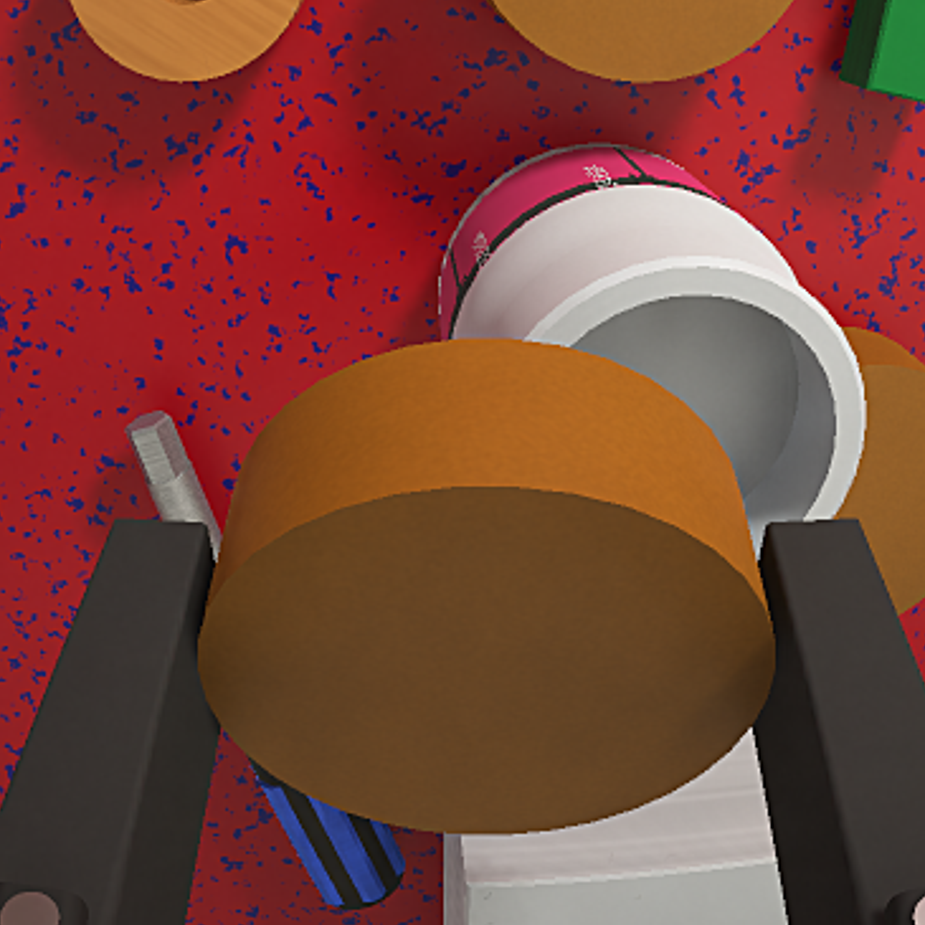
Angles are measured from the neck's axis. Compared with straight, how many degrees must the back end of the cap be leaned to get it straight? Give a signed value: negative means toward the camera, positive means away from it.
-13.5°

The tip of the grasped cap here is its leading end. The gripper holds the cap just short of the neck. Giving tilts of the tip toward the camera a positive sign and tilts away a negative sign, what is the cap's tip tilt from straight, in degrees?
+13.5°

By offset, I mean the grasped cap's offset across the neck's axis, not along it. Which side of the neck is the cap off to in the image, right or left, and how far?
Left, 24.5 mm

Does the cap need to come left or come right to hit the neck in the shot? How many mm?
Right, 24.5 mm

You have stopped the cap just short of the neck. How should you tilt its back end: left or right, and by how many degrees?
Right, 9.9°
